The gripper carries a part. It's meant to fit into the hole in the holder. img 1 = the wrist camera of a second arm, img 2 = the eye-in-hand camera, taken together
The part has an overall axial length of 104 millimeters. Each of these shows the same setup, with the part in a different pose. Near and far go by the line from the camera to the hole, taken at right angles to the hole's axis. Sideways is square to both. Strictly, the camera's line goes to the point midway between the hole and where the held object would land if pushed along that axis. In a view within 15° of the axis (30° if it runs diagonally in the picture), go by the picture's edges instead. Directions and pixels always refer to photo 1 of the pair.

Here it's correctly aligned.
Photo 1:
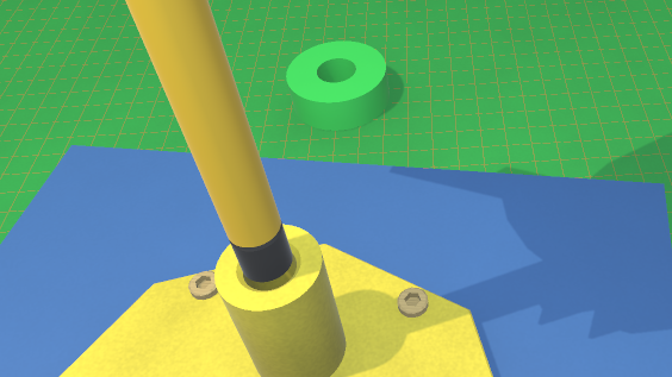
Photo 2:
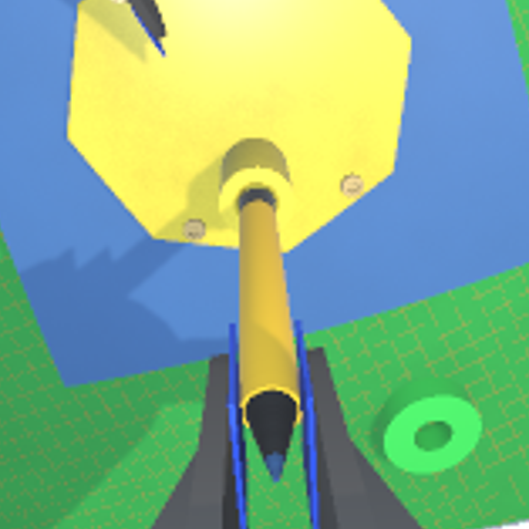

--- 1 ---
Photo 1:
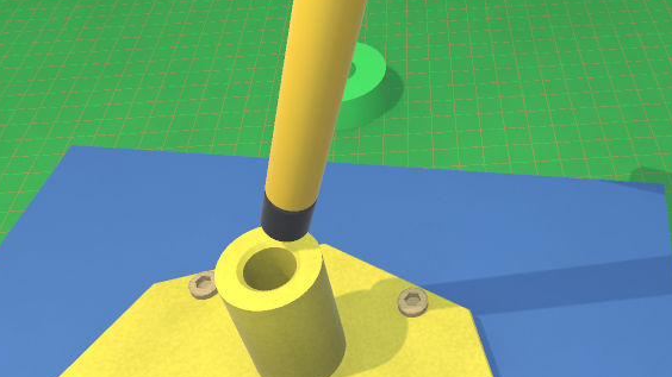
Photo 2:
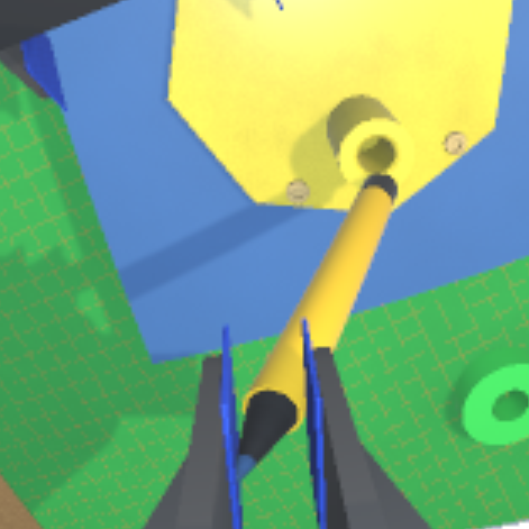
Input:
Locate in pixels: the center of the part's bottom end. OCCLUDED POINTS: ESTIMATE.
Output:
[285, 224]
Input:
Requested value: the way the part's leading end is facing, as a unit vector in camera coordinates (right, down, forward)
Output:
[-0.30, 0.60, 0.74]

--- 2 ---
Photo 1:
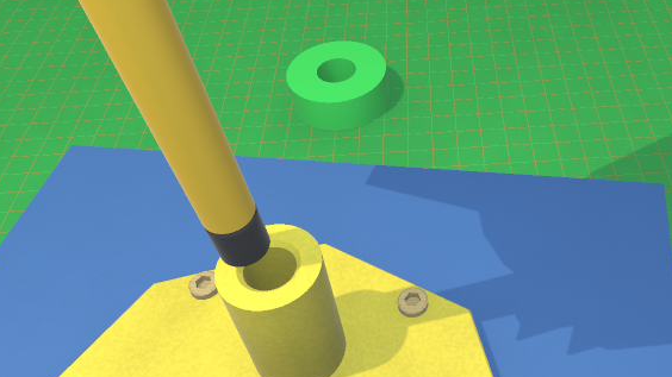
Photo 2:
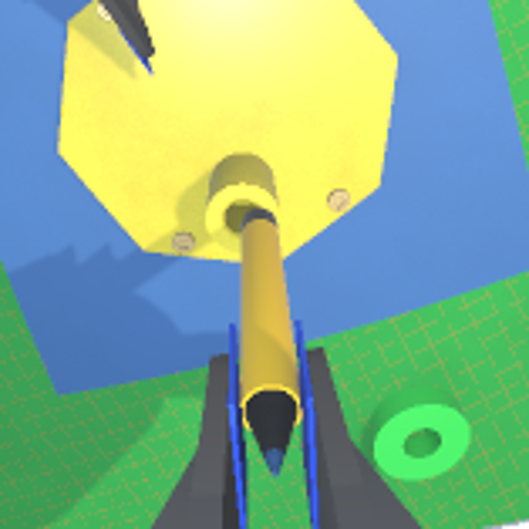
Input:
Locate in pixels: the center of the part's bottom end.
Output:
[246, 248]
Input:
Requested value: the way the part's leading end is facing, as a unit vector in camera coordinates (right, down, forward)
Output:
[0.03, 0.65, 0.76]
